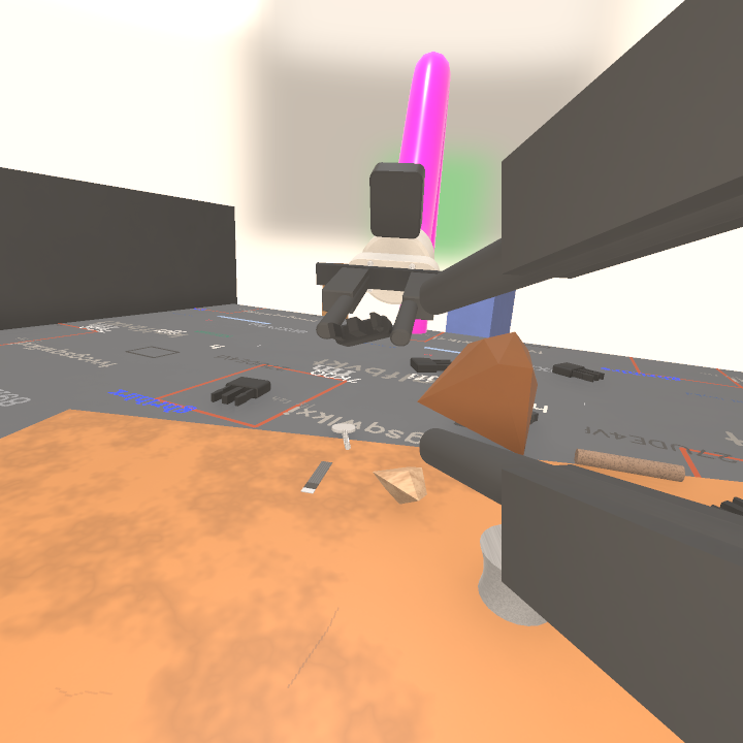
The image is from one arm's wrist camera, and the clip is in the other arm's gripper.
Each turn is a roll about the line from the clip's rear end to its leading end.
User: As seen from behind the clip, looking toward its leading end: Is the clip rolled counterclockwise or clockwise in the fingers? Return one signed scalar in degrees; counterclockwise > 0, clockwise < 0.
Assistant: -19
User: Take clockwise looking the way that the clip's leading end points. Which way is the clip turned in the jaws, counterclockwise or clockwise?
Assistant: clockwise
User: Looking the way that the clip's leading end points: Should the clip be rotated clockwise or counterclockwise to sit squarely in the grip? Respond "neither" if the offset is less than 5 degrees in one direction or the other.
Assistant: counterclockwise
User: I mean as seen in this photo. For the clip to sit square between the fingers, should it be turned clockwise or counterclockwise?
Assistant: clockwise
